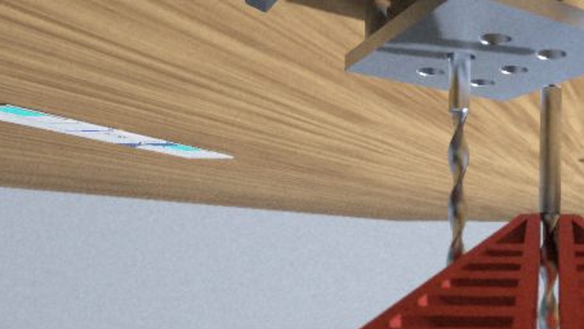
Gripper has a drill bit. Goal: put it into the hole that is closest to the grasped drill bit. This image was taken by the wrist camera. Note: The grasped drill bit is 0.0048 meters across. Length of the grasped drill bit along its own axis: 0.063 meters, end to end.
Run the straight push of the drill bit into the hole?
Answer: Yes. It's lined up and straight, so guide it straight in.
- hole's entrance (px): (551, 54)
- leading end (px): (551, 86)
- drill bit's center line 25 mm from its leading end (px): (549, 200)
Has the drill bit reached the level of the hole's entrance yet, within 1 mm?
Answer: no
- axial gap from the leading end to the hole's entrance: 7 mm
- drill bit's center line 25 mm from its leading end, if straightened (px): (549, 200)
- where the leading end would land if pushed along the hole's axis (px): (551, 54)
